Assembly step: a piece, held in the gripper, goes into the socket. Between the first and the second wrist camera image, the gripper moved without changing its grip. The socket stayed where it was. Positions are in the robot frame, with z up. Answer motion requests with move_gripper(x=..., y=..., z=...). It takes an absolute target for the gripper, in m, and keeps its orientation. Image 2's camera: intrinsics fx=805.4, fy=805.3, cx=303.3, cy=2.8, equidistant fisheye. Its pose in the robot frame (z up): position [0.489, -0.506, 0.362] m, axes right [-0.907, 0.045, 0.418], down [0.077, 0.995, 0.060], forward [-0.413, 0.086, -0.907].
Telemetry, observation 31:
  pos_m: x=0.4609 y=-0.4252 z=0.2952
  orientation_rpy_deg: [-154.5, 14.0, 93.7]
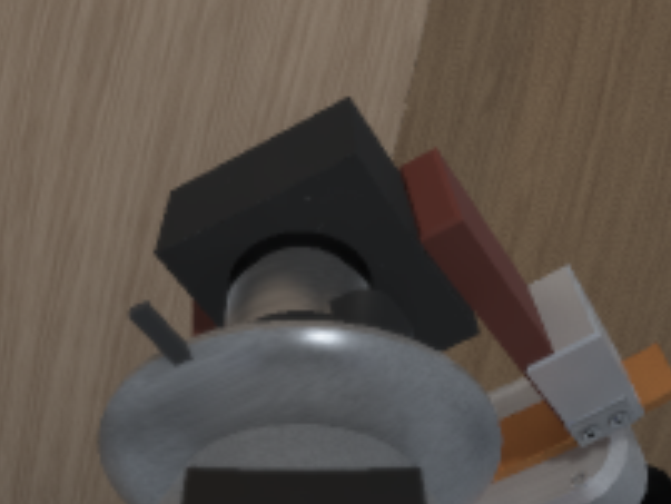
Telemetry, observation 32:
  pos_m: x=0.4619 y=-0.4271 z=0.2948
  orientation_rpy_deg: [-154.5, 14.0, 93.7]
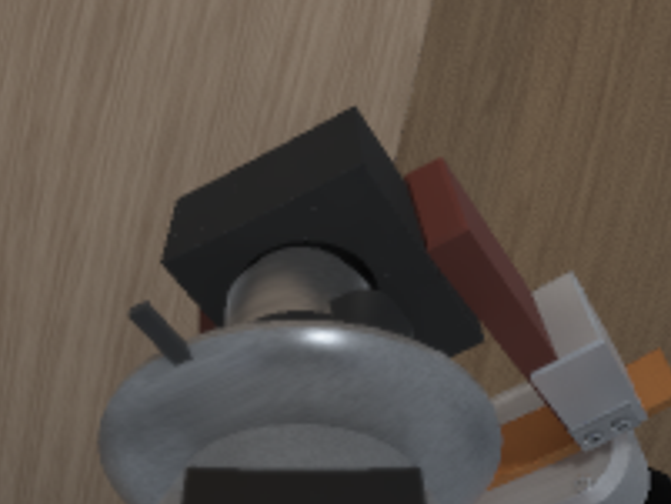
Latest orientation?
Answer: [-154.5, 14.0, 93.7]

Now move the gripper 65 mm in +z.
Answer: move_gripper(x=0.4619, y=-0.4271, z=0.3598)
